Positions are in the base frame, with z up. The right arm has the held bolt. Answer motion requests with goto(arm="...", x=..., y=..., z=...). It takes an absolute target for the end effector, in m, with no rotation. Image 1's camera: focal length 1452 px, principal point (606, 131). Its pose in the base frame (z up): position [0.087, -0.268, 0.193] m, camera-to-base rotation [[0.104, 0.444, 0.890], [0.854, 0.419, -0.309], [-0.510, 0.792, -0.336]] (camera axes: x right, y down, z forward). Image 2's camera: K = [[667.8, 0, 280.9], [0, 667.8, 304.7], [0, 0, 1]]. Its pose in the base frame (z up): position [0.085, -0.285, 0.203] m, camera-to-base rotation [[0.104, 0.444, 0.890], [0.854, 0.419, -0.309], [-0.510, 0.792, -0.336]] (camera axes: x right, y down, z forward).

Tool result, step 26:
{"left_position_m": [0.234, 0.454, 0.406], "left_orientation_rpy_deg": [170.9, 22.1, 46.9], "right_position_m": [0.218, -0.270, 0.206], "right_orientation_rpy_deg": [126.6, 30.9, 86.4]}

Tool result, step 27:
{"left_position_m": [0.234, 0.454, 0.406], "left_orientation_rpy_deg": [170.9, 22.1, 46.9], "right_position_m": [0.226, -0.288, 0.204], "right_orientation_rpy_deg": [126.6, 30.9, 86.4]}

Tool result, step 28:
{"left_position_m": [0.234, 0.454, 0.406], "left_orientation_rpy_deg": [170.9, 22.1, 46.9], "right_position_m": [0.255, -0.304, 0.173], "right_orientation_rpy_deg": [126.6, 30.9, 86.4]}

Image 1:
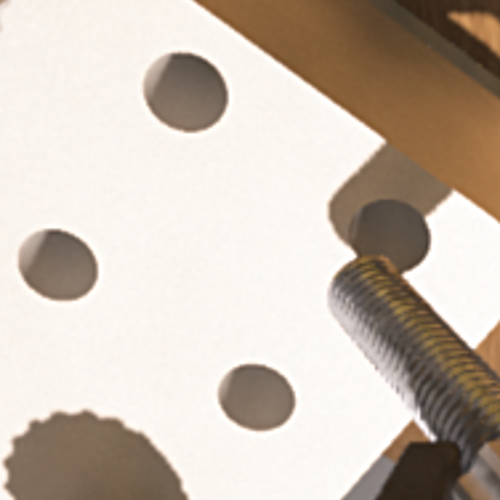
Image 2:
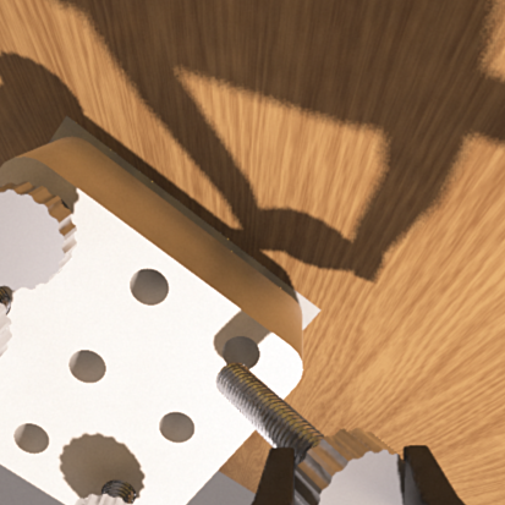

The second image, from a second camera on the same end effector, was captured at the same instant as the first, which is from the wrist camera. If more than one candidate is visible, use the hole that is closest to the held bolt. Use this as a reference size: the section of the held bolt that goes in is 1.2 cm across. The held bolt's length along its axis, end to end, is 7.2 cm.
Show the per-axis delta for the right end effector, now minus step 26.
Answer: [0.037, -0.034, -0.033]
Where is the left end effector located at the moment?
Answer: [0.234, 0.454, 0.406]
